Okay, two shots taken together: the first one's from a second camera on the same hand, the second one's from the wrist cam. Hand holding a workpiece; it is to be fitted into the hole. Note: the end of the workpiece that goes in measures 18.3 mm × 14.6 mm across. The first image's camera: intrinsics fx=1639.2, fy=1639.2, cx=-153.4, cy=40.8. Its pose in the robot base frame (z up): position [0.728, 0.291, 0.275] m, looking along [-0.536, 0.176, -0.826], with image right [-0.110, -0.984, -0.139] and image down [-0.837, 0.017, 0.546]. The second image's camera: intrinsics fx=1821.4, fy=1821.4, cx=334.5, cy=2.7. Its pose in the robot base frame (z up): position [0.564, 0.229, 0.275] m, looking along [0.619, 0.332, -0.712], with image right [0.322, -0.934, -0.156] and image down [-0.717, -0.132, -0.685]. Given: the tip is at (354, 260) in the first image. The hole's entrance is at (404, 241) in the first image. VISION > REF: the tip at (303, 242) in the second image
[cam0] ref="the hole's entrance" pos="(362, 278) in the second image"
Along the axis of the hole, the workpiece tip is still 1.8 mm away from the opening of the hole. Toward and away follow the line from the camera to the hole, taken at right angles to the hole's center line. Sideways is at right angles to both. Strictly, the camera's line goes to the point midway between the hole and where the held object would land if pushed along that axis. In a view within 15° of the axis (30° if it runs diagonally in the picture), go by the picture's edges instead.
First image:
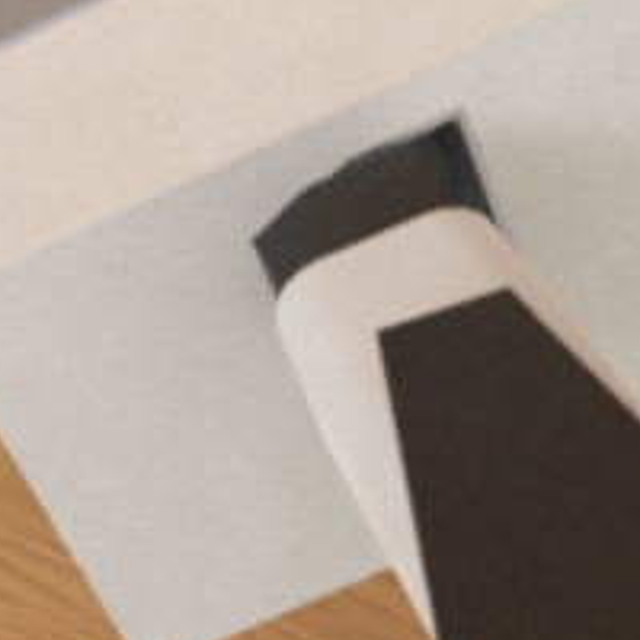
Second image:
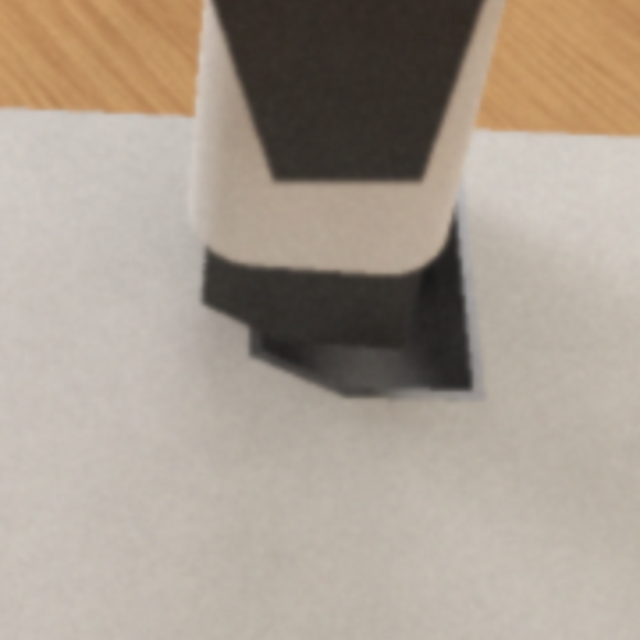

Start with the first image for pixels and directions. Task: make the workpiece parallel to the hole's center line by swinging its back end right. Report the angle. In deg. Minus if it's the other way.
0
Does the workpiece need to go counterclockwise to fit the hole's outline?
Yes
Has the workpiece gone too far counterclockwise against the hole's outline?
No
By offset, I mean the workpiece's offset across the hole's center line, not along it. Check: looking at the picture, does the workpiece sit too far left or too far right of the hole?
Too far left
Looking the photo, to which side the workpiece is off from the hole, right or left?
Left
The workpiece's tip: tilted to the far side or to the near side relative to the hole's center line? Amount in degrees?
0 degrees
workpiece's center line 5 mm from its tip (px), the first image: (378, 295)
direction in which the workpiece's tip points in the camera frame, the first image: [-0.10, -0.44, 0.89]
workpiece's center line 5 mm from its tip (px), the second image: (310, 200)
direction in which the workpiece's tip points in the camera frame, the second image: [-0.11, 0.70, 0.71]
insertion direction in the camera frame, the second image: [-0.10, 0.69, 0.71]
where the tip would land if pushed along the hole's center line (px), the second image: (301, 256)
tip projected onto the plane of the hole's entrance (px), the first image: (347, 248)
